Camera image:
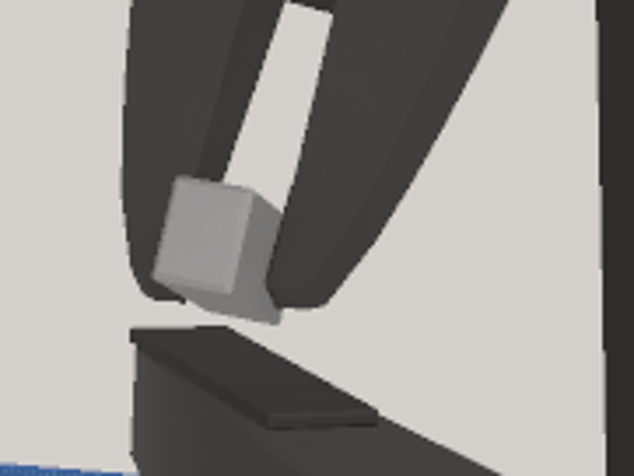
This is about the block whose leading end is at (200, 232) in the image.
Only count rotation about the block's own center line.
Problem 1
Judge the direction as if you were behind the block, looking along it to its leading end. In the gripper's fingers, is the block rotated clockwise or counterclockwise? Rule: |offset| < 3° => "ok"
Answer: Counterclockwise
